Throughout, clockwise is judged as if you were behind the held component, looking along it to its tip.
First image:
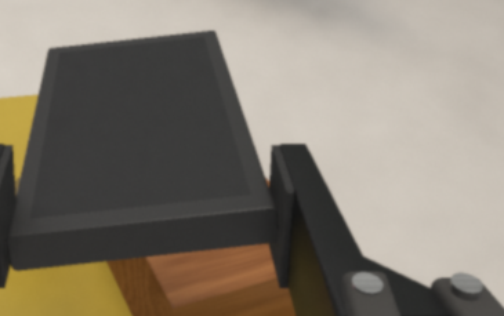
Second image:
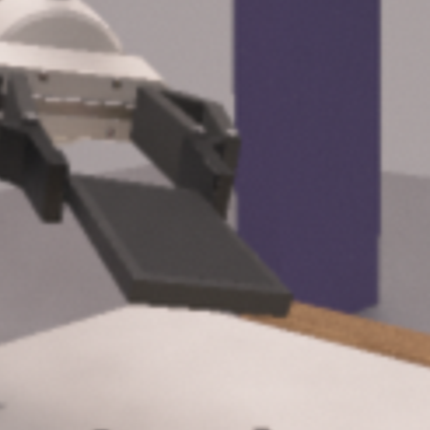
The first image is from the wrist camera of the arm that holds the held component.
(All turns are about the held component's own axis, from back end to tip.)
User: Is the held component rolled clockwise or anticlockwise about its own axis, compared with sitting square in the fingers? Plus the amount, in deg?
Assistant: 6° anticlockwise
